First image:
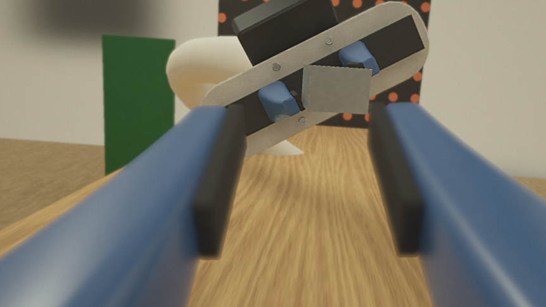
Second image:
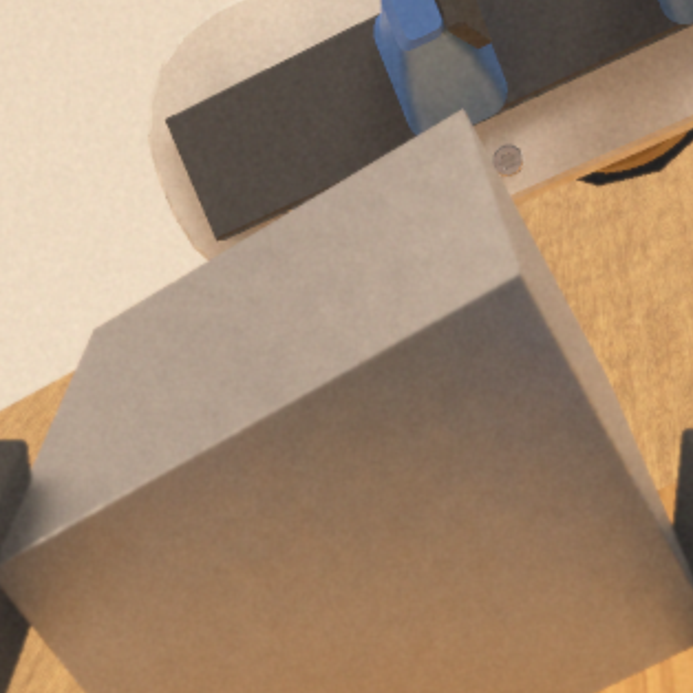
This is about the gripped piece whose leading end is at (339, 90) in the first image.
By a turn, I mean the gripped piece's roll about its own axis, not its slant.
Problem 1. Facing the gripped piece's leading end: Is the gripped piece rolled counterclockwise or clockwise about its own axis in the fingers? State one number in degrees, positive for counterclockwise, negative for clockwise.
-30

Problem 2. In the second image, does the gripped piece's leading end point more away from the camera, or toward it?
away

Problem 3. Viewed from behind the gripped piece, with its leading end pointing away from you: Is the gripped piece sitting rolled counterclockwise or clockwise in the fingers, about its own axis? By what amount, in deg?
30° counterclockwise

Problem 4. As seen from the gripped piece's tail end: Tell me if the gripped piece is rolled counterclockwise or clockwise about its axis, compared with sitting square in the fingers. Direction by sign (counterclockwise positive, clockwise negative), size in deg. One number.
30

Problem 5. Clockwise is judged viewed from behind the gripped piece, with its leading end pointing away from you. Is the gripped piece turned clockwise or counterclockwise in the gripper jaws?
counterclockwise
